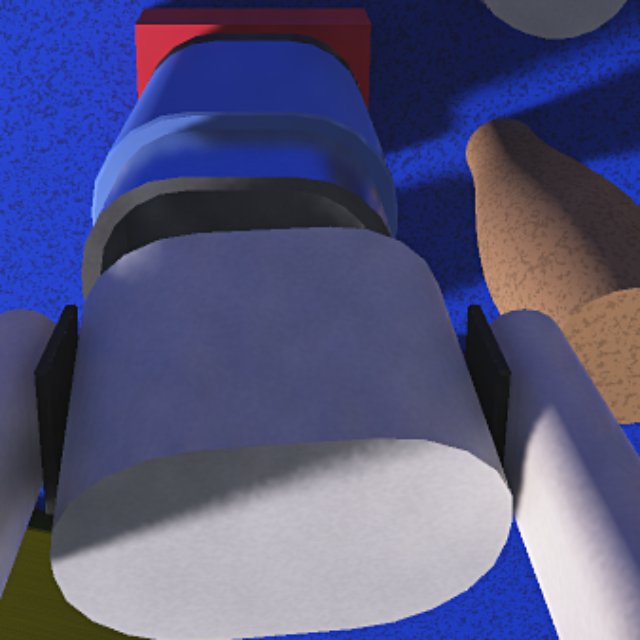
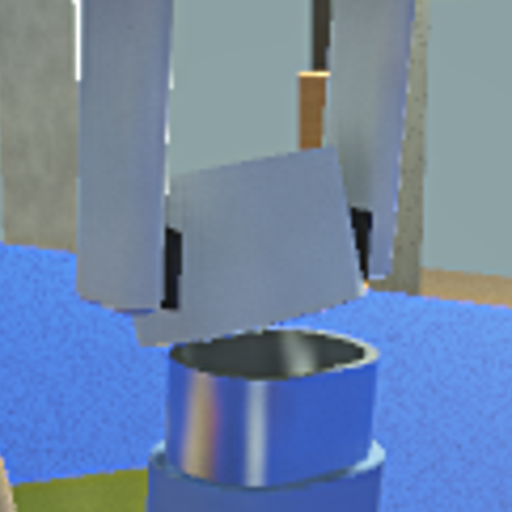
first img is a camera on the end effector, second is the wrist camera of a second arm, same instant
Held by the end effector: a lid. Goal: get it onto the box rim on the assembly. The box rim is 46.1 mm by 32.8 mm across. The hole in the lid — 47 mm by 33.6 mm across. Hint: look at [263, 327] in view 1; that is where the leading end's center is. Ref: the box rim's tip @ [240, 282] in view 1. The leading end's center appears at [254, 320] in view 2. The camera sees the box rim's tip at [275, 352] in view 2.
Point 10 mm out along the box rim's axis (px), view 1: [237, 318]
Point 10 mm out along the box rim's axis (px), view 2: [278, 304]
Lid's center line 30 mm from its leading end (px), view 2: [223, 174]
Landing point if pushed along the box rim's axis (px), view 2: [252, 350]
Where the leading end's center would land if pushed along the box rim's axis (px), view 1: [263, 304]

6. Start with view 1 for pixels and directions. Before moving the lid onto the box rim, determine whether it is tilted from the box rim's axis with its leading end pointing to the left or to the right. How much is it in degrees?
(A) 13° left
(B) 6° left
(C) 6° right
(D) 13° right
B

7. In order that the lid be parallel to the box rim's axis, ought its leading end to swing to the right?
Yes

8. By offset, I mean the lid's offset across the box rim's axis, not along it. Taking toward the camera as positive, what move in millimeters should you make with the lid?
3.3 mm

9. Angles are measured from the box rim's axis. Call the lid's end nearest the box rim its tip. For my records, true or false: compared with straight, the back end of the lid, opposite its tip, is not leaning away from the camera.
False

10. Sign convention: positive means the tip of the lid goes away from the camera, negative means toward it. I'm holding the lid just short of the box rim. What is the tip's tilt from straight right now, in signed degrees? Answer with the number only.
-17

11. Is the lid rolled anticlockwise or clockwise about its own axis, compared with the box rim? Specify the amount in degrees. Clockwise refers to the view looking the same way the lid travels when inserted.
0°

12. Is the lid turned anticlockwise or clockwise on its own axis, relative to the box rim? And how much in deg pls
0°

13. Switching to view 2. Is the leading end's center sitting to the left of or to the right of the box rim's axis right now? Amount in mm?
Left, 4.9 mm

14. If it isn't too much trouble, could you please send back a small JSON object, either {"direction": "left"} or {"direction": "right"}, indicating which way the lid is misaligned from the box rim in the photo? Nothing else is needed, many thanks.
{"direction": "left"}
